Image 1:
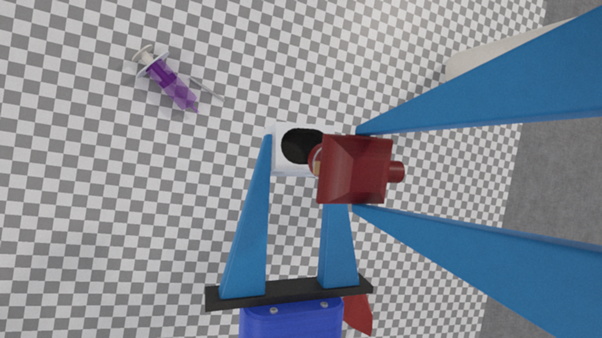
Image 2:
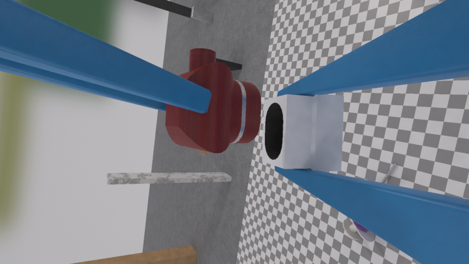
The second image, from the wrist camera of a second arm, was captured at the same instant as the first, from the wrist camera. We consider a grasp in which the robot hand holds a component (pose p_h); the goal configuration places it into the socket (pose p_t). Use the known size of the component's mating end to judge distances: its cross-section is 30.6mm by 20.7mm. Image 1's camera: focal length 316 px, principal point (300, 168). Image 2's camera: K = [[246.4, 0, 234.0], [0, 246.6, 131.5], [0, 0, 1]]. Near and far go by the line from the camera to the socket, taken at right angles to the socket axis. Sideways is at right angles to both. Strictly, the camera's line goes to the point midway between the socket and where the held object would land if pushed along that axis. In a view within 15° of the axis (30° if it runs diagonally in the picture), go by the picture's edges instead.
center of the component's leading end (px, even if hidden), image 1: (332, 160)
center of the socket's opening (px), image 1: (306, 146)
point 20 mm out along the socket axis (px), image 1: (317, 140)
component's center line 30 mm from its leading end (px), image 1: (357, 171)
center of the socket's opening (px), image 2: (273, 131)
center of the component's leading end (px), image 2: (248, 113)
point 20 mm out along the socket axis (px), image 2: (240, 130)
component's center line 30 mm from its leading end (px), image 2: (194, 108)
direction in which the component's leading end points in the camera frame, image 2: [0.82, 0.02, 0.57]
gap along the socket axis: 20 mm
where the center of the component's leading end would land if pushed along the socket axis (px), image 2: (283, 115)
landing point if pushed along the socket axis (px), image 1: (319, 164)
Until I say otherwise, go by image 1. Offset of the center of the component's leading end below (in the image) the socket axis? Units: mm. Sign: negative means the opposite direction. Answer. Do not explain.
14
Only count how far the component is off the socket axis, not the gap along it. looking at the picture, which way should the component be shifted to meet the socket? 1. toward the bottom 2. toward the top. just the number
2
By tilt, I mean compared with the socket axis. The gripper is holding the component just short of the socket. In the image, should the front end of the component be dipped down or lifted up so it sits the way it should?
down
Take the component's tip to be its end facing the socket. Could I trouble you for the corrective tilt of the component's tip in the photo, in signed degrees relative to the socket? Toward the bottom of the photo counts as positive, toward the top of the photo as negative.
+16°
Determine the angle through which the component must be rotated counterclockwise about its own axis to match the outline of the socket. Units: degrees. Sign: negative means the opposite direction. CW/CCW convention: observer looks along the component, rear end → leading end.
1
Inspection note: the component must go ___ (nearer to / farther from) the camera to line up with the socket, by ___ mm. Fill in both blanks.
Nearer to, 3 mm
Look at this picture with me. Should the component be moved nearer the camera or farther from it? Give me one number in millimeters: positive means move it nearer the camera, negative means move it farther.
+3 mm
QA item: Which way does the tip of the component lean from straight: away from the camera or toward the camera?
The tip leans 7° away from the camera.
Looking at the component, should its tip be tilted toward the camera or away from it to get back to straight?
toward
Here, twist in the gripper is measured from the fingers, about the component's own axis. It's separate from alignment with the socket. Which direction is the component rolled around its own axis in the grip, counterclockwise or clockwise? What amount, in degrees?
0°
